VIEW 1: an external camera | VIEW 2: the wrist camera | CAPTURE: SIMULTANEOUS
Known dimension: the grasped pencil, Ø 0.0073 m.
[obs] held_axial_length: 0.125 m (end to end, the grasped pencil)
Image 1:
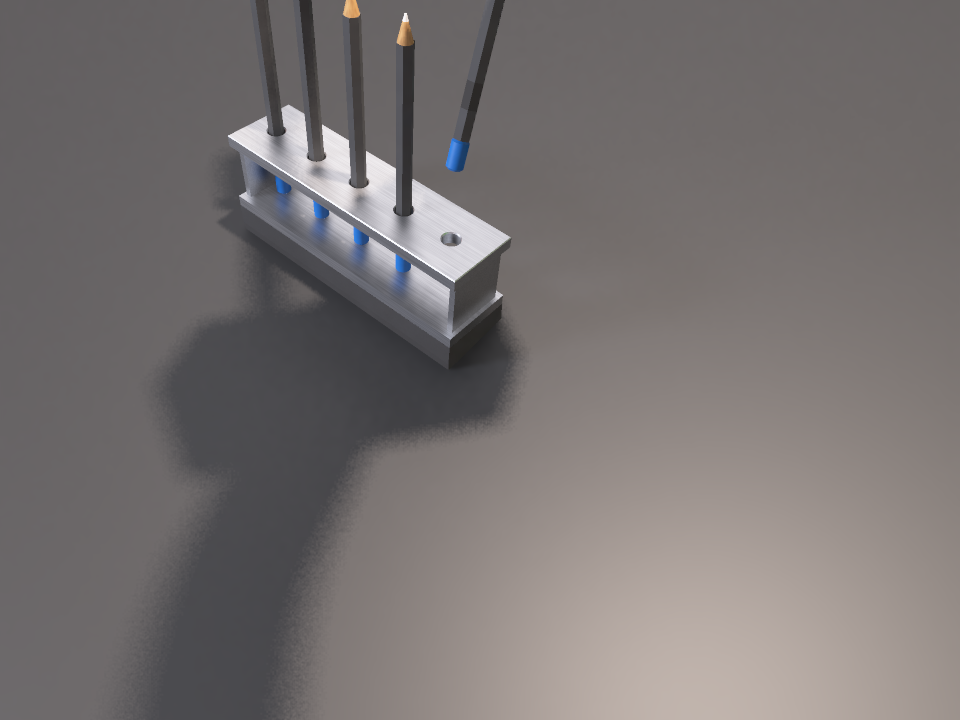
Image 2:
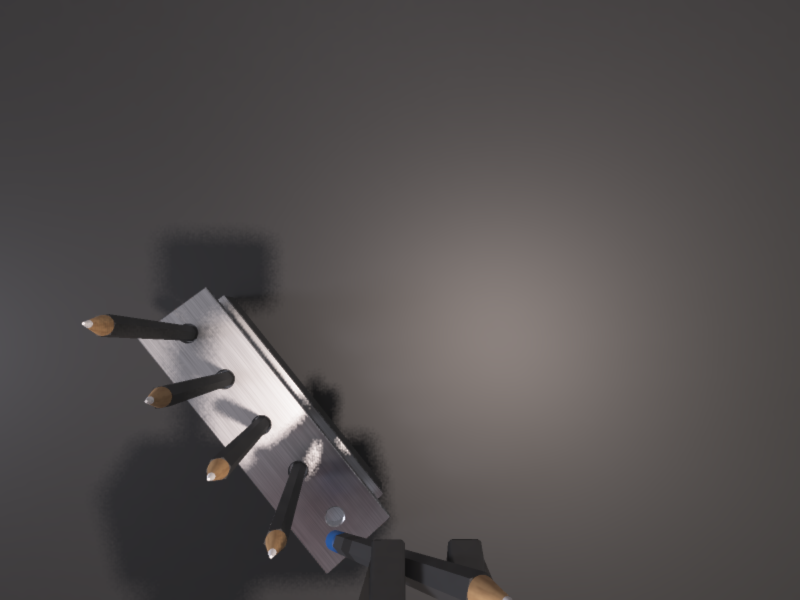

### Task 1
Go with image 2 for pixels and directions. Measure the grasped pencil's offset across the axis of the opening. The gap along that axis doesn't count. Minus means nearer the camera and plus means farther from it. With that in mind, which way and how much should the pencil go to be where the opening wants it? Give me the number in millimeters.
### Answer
+3.0 mm

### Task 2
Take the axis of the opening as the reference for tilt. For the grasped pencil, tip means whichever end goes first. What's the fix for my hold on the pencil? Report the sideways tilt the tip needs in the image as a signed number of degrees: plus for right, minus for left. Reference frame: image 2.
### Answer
14°

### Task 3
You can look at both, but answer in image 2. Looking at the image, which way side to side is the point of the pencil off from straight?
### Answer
Left

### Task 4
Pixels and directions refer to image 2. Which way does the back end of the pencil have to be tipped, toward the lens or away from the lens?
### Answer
Away from the lens

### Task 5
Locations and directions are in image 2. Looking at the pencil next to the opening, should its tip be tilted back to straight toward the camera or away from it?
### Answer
Its tip should be tilted back toward the camera.
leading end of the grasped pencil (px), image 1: (454, 169)
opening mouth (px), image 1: (451, 239)
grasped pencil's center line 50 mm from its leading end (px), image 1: (485, 40)
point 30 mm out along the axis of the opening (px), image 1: (455, 182)
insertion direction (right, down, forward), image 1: [-0.08, 0.64, 0.76]
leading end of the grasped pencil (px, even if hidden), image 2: (334, 540)
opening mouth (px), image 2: (334, 516)
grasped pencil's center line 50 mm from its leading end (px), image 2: (373, 554)
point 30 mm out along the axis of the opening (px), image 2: (334, 543)
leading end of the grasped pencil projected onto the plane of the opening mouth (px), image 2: (334, 509)
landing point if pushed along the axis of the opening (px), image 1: (449, 234)

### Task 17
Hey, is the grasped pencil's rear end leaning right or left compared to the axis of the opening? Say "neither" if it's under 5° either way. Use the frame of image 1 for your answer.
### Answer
right

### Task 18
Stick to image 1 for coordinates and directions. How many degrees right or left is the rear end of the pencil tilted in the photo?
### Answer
10° right.
